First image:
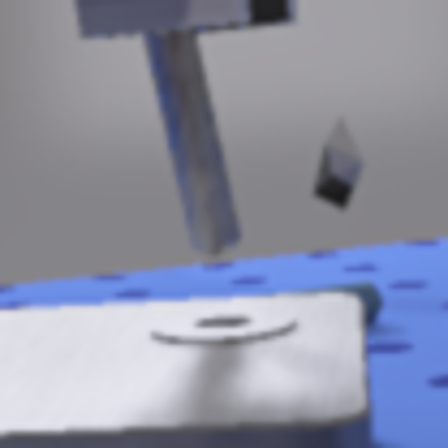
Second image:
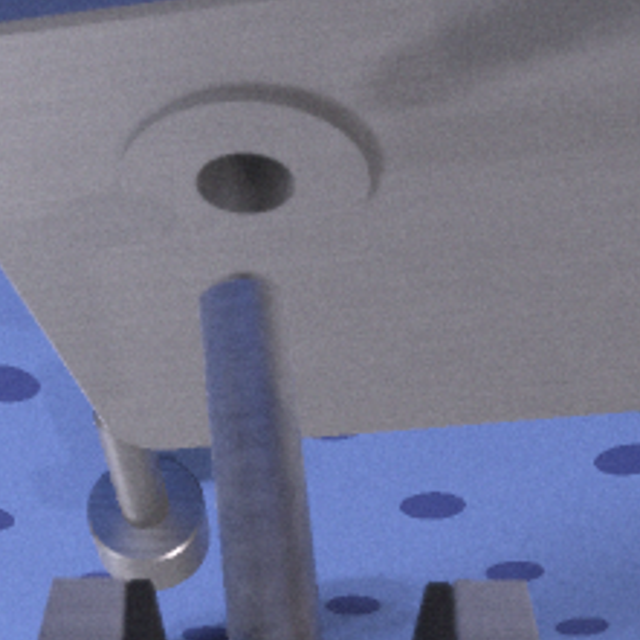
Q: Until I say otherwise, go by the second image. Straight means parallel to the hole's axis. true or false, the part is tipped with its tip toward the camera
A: true

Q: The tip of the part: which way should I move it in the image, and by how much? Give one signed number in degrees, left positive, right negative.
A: -7°
